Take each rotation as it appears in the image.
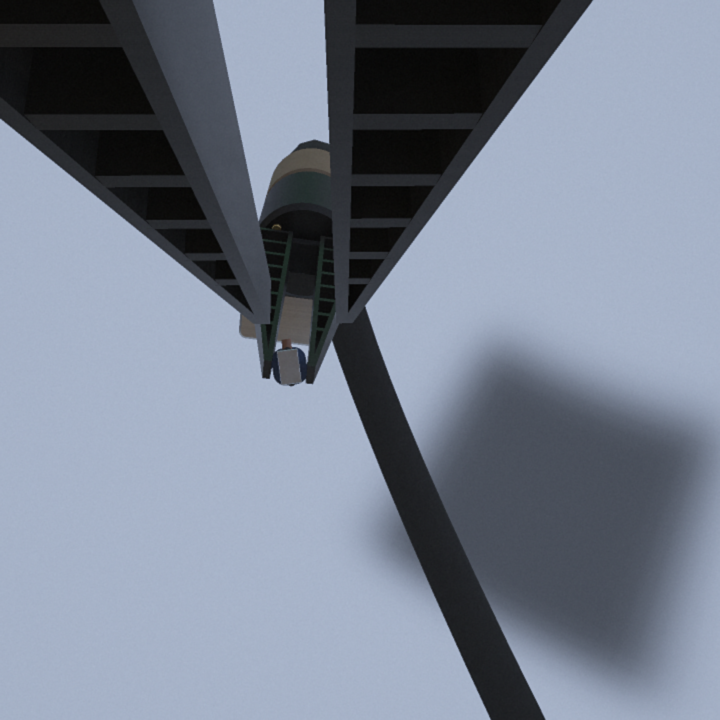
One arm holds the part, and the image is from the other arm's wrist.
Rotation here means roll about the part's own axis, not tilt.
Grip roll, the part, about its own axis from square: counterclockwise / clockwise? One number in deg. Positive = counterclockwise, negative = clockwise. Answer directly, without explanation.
14.5
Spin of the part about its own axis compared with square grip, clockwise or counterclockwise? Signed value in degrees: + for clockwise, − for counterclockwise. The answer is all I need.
-14.5
